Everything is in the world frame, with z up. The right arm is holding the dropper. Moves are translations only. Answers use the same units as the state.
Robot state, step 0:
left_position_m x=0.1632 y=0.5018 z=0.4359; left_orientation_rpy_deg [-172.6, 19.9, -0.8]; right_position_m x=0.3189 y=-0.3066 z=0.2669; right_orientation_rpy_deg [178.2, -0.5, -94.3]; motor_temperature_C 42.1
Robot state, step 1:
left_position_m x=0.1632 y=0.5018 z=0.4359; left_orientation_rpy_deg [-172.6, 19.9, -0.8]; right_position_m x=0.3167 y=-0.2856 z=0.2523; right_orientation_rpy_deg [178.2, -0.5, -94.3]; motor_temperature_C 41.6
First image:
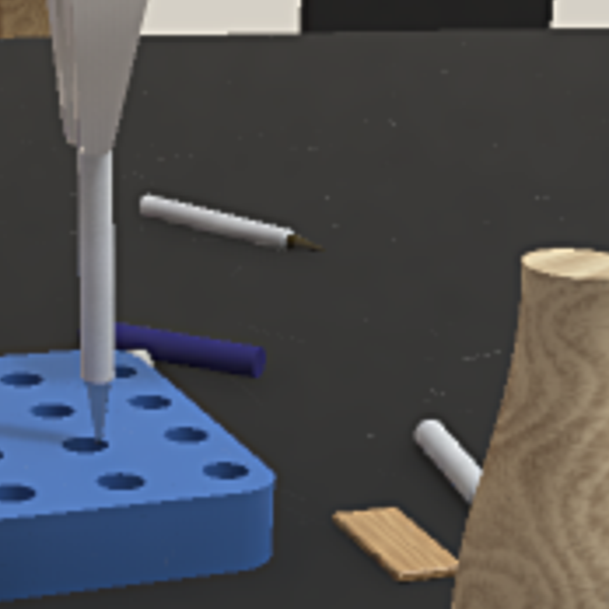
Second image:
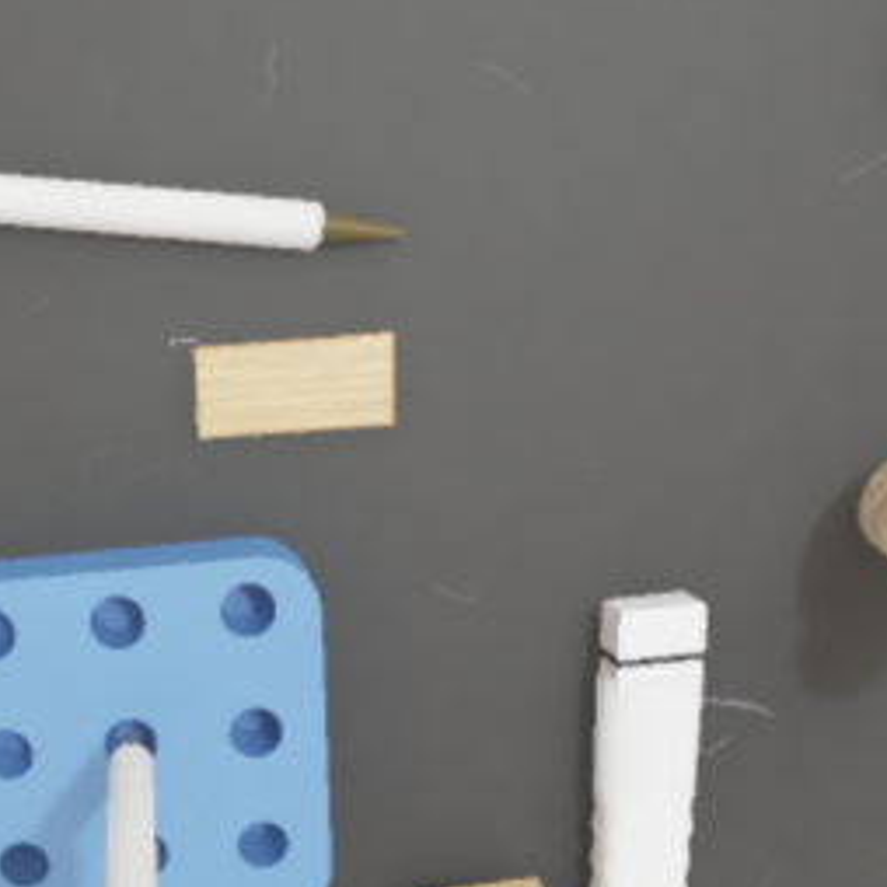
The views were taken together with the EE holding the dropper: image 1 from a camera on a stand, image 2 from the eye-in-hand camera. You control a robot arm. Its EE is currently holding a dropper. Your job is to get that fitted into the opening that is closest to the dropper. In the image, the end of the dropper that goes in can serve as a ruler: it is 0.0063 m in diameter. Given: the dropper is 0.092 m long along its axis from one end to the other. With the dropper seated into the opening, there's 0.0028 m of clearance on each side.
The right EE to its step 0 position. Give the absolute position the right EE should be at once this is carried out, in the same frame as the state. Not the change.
x=0.3189 y=-0.3066 z=0.2669

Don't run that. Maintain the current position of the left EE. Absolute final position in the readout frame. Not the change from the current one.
x=0.1632 y=0.5018 z=0.4359
